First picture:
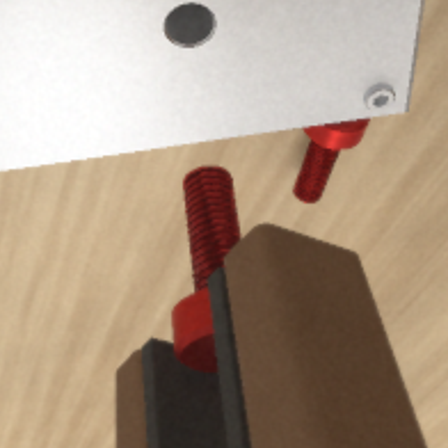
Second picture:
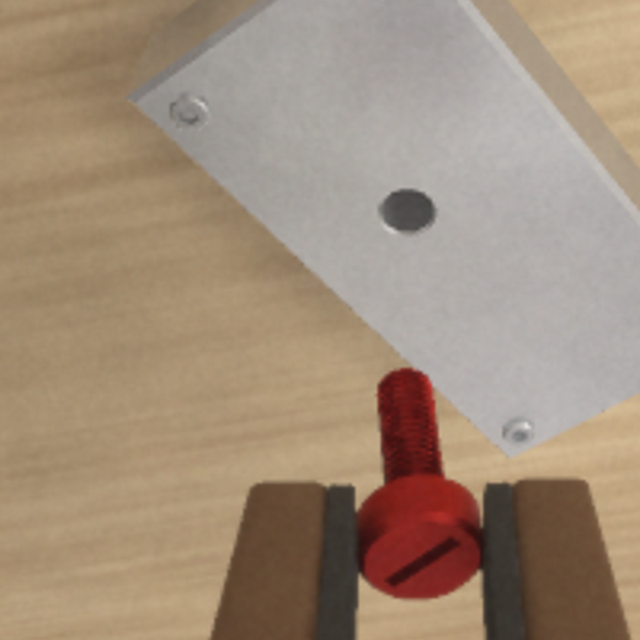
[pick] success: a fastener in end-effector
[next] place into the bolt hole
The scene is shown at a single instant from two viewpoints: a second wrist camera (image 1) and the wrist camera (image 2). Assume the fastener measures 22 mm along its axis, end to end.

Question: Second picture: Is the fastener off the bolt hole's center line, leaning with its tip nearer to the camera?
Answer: no
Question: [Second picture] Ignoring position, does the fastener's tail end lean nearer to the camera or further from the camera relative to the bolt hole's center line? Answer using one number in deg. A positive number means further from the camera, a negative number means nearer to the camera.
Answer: -3
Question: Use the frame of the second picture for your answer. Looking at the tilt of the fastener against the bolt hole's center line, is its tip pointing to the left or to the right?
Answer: left
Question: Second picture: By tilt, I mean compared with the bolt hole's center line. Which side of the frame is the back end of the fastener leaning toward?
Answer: Right
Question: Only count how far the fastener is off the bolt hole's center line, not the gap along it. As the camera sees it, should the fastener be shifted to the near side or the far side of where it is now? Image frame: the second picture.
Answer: the near side
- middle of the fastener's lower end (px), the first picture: (207, 179)
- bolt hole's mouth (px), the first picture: (190, 26)
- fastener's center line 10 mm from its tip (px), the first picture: (216, 251)
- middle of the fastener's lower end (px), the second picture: (404, 388)
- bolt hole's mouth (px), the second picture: (407, 213)
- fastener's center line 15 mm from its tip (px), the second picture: (415, 498)
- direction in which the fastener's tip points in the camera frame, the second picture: [-0.10, -0.51, 0.85]
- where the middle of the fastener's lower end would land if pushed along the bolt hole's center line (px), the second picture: (406, 217)
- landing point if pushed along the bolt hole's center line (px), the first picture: (185, 23)
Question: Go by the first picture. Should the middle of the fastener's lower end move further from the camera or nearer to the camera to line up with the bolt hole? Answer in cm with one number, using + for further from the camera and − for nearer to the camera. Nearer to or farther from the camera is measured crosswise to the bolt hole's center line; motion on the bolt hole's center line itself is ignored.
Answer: 0.06
